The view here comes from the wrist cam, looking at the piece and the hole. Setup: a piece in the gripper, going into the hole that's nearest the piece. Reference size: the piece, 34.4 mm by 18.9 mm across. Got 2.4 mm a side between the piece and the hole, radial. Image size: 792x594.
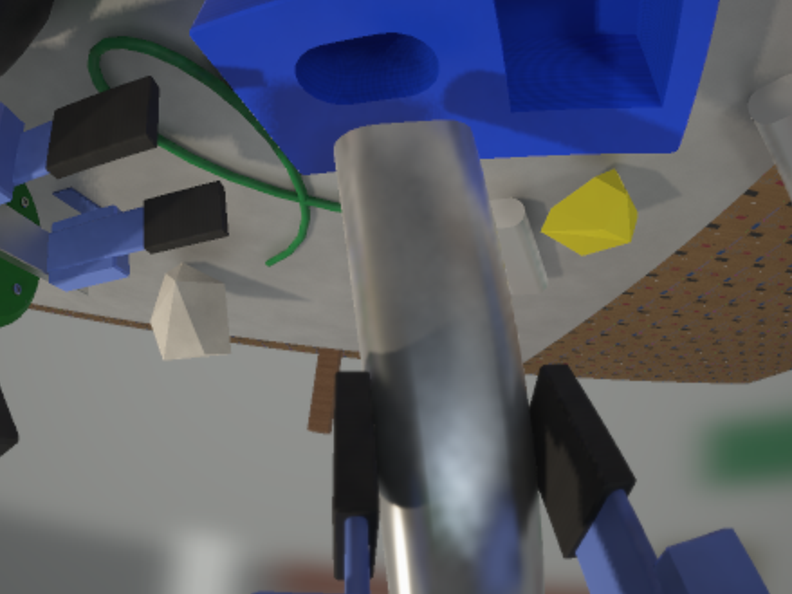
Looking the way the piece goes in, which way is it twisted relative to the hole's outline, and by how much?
Clockwise, 21.8°
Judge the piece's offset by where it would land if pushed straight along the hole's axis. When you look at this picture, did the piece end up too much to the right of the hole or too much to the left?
right
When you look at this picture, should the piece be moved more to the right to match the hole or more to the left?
left
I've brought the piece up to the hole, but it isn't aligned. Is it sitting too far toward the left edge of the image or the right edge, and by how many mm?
The right edge, 11.5 mm
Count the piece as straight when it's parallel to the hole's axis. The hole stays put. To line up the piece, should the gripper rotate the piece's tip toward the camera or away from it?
Rotate the tip 6.4° away from the camera.
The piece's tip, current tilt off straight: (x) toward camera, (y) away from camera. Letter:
x
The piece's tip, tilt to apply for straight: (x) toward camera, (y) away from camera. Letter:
y
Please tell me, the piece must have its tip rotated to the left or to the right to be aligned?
To the right.
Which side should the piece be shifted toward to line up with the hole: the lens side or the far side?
the lens side
